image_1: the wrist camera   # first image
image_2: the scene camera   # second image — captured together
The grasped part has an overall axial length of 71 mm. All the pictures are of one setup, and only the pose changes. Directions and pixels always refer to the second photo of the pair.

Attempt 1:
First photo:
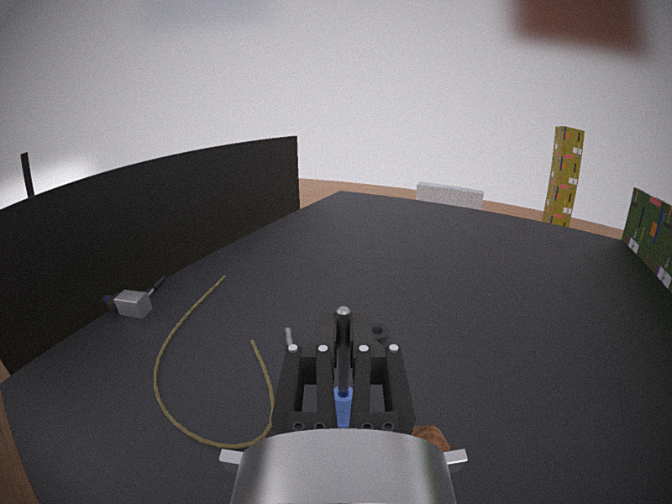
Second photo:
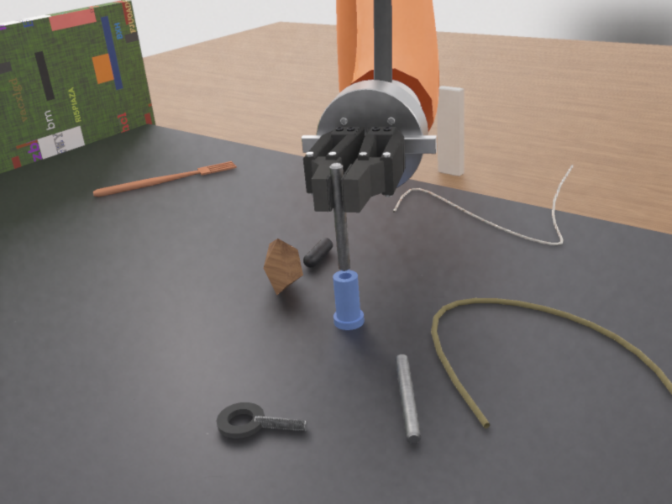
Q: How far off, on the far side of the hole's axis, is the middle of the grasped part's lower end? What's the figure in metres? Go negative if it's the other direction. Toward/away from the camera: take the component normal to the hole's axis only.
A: 0.0000
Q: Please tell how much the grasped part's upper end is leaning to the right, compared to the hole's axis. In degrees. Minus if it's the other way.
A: 0
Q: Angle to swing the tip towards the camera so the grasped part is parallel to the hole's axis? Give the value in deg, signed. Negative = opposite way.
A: 0

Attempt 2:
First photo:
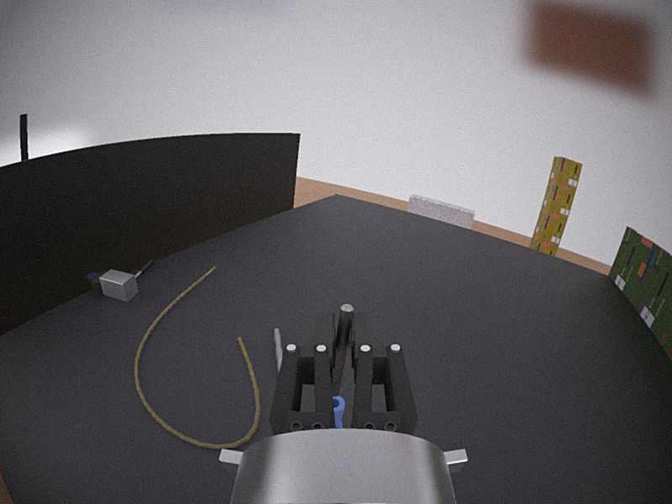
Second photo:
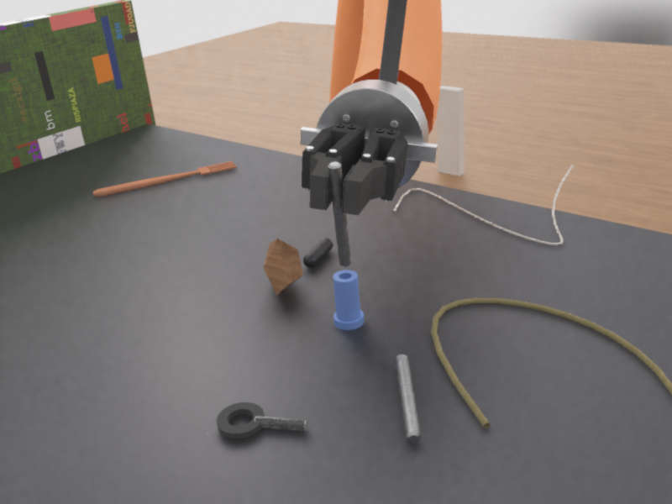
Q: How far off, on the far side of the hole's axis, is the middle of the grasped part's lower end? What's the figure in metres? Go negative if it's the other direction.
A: -0.0012
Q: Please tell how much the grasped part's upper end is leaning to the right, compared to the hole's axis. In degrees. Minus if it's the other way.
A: -1
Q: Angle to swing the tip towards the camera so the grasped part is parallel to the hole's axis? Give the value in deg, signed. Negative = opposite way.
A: +6

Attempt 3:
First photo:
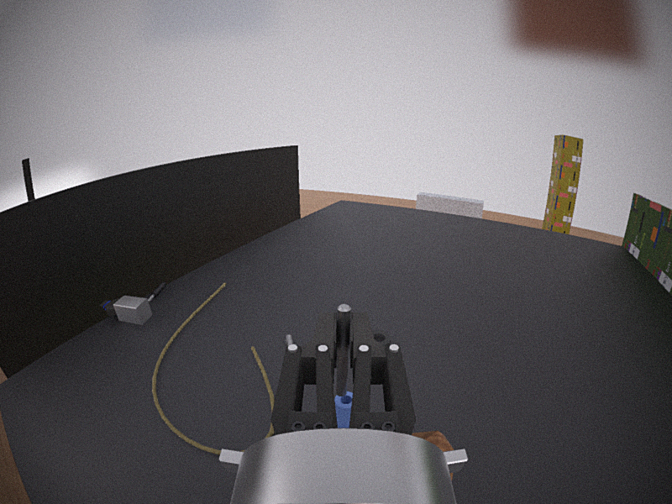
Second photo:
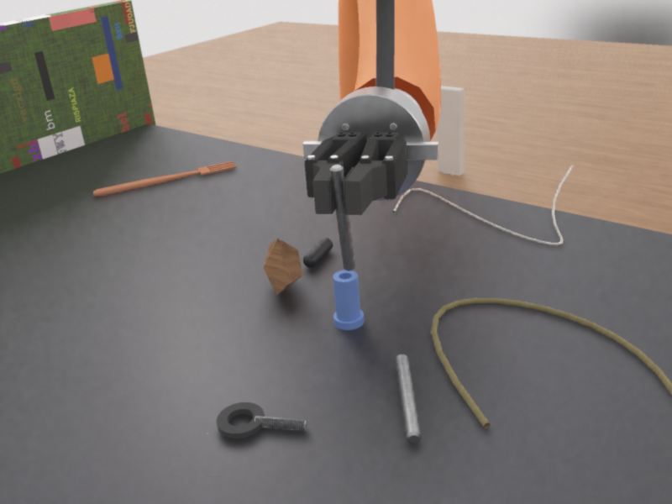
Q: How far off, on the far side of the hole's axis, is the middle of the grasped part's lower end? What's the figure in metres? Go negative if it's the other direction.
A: -0.0016
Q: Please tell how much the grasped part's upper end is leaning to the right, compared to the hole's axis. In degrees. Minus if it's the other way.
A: -2
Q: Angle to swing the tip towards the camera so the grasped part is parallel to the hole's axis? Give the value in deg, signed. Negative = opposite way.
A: +3

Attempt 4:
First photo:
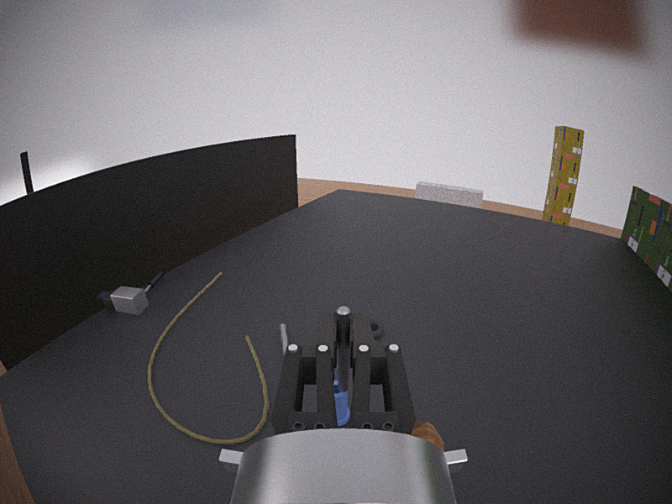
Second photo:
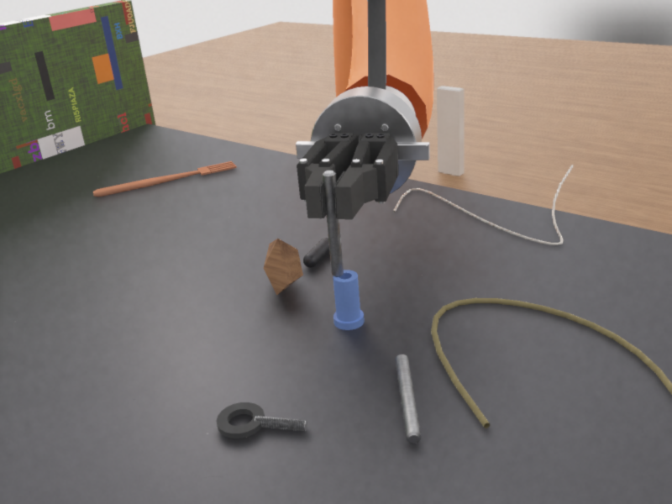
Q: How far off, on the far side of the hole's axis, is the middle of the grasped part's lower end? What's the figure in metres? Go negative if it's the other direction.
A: +0.0017
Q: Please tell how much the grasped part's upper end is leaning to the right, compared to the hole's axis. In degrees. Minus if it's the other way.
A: 0
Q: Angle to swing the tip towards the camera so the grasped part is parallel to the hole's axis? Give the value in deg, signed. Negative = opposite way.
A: 0
